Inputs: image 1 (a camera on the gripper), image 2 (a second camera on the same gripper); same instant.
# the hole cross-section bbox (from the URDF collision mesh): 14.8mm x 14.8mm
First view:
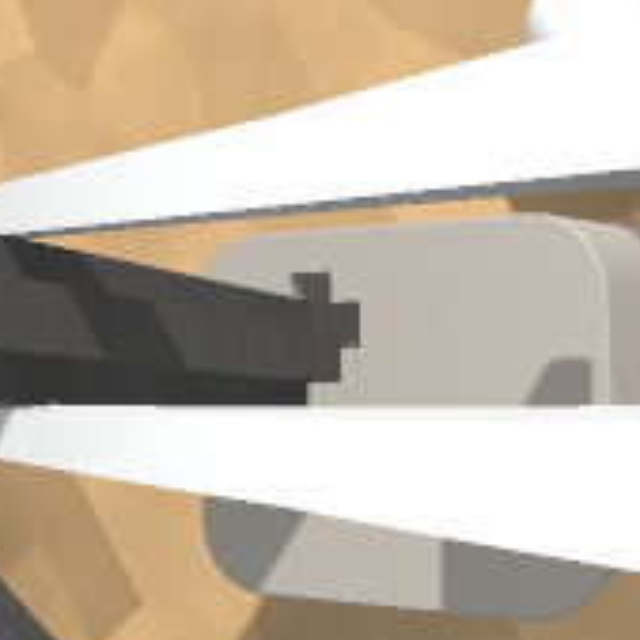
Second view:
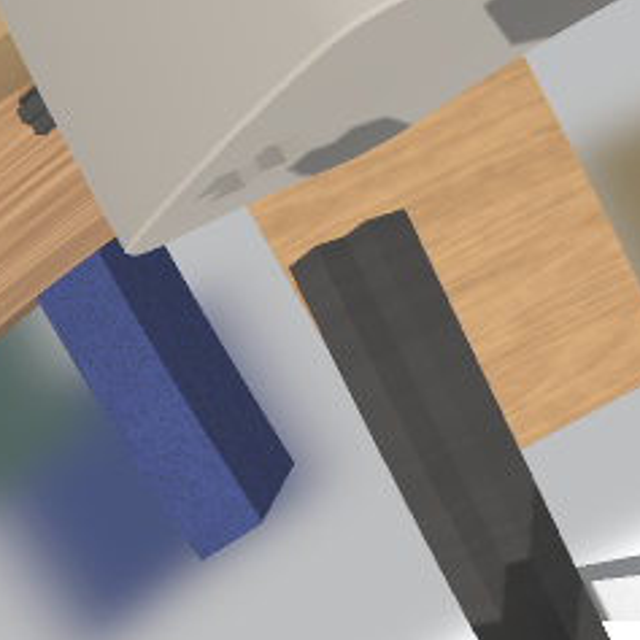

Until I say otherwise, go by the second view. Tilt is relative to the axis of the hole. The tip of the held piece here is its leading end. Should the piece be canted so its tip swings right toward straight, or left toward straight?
Left
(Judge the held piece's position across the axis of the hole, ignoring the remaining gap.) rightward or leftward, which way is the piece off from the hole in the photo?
rightward
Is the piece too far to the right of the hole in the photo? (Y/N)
Y
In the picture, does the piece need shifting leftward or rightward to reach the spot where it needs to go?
It needs shifting leftward.
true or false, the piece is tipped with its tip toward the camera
false
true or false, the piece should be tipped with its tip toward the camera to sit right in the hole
true
